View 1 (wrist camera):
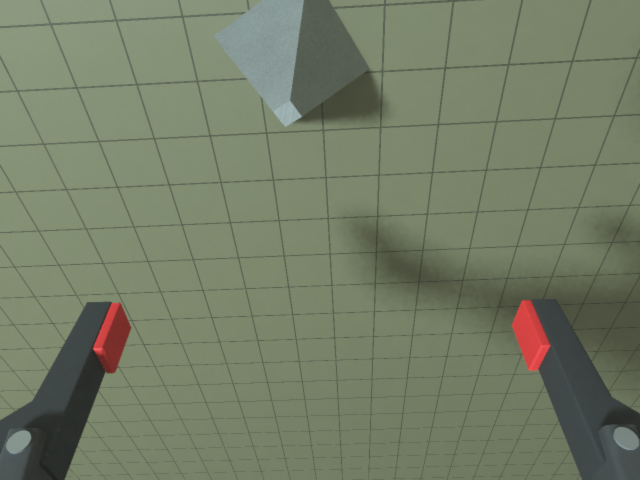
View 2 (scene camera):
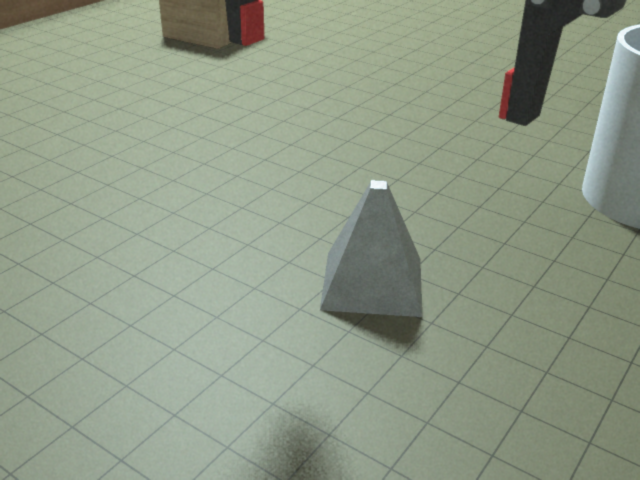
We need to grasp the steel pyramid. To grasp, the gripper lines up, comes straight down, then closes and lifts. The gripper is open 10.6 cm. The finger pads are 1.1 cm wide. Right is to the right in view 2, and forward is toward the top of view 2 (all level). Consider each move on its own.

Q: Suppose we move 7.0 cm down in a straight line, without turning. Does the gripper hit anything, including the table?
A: No.

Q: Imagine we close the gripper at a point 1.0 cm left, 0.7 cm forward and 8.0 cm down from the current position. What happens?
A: The fingers miss it, and close on air.

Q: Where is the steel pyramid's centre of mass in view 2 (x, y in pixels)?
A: (374, 256)
